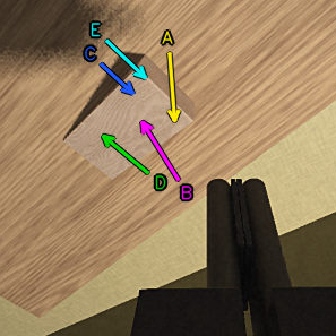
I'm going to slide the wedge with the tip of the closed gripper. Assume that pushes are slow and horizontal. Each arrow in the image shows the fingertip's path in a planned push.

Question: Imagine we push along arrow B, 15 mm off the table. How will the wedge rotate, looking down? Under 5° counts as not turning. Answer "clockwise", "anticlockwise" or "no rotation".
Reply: no rotation
